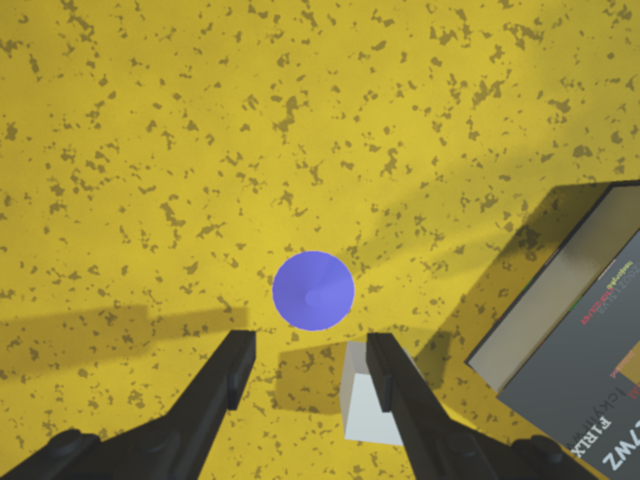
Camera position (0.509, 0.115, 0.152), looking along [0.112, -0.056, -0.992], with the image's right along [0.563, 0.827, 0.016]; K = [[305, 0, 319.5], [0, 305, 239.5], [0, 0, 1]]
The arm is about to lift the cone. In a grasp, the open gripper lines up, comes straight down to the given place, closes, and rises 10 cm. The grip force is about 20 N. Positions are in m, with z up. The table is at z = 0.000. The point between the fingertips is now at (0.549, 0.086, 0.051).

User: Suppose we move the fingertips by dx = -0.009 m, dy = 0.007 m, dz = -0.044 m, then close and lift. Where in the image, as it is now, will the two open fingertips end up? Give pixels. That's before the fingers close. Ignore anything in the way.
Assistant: (273, 279) and (351, 281)

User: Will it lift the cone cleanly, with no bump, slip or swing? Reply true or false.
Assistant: false
